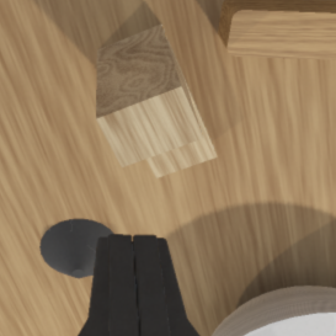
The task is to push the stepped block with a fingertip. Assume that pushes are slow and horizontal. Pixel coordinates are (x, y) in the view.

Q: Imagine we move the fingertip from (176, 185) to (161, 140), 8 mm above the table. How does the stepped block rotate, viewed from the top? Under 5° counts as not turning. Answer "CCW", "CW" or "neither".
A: neither
